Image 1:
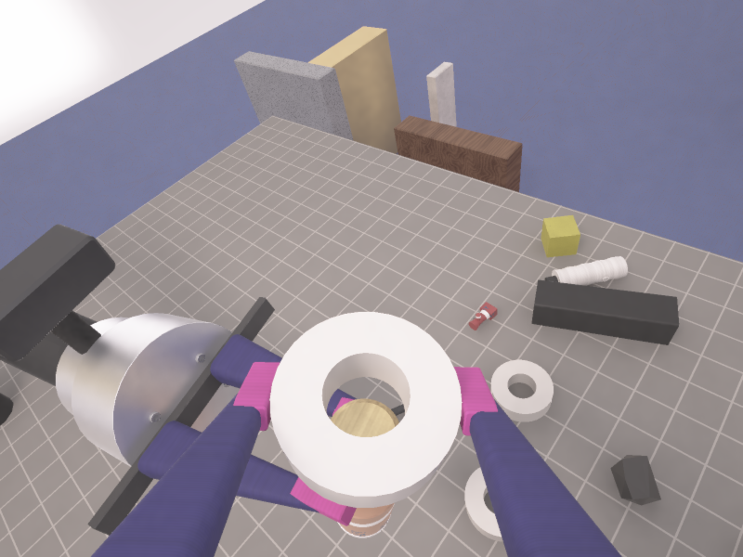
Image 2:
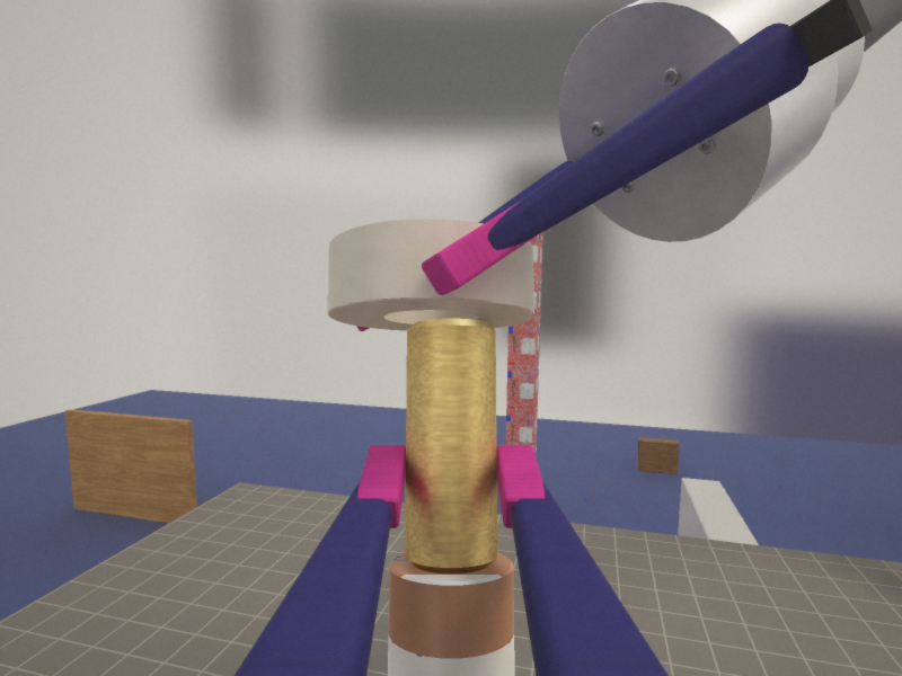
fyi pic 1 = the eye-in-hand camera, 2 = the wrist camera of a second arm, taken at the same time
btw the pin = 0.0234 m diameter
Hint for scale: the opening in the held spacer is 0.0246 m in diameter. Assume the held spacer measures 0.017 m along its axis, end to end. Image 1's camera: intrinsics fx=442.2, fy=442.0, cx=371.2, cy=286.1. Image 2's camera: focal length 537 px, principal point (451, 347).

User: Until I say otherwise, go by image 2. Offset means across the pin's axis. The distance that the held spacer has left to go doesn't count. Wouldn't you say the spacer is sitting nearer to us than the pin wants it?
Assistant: Yes
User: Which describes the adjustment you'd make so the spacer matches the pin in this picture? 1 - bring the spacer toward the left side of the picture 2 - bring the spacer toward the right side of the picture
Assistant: 2
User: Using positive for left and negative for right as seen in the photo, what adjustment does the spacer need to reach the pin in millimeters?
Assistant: -5 mm
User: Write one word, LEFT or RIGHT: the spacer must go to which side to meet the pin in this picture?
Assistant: RIGHT
